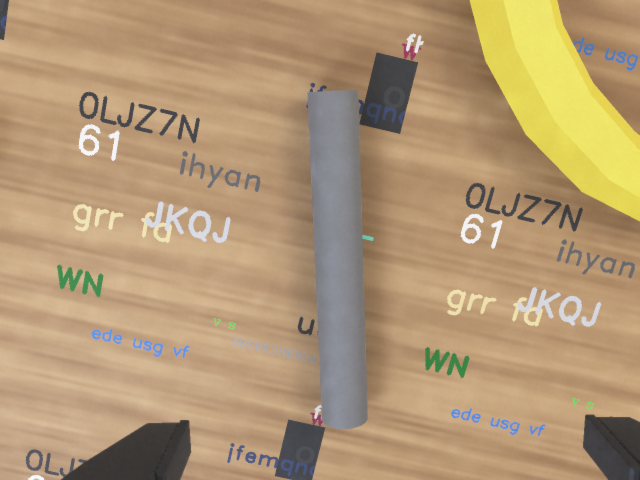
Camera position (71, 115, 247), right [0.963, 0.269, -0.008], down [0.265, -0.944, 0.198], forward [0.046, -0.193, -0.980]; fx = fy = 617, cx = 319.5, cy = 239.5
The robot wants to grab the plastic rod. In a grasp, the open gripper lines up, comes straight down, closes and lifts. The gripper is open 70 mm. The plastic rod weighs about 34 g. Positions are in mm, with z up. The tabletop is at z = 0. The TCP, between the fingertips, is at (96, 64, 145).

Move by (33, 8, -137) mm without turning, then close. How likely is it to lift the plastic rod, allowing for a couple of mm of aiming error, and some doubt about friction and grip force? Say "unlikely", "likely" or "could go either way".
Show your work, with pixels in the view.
Open fingertips: (349, 262) and (526, 259)
Their height above the table: 8 mm
Way in: a finger hits the plastic rod at (339, 275).
Answer: unlikely

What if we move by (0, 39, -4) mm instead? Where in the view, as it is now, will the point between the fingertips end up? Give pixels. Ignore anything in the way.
(448, 223)

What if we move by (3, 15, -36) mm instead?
(400, 300)

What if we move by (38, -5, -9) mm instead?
(560, 478)

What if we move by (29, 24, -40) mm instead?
(515, 287)

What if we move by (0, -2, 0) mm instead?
(383, 441)

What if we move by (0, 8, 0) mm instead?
(399, 391)
